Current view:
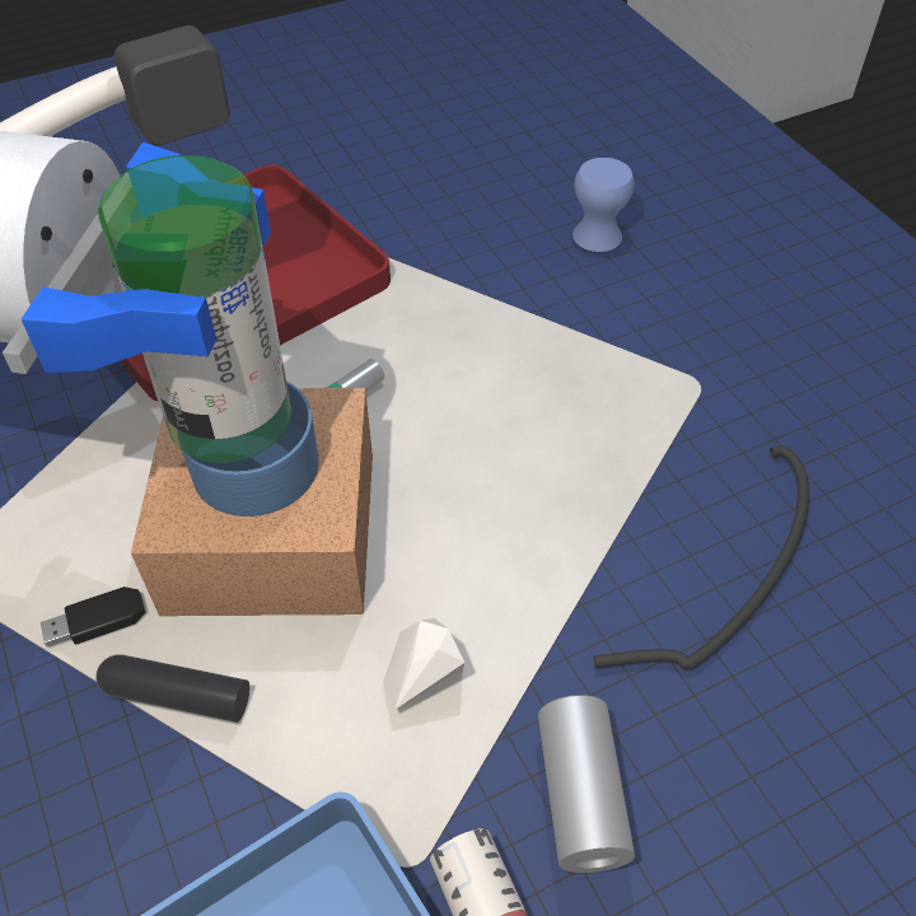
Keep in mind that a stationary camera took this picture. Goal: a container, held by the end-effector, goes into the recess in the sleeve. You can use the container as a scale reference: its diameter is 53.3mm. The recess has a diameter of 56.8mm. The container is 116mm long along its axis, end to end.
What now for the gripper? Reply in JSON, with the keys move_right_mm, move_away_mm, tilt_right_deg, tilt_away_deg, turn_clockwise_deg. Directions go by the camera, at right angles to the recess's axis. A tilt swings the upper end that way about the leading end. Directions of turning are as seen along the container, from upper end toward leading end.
{"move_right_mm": 5.7, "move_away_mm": 2.8, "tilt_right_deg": -1, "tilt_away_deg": 0, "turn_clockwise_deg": 0}
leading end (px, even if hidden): x=230, y=417
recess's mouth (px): x=244, y=421
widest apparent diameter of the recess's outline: 129 px
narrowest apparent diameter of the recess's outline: 94 px
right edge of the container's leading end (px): x=285, y=405
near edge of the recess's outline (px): x=257, y=468
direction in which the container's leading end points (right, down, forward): [-0.01, 0.63, 0.78]
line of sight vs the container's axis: 42.4°
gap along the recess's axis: 7.4 mm
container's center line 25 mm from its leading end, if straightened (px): x=219, y=378
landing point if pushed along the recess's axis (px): x=232, y=428
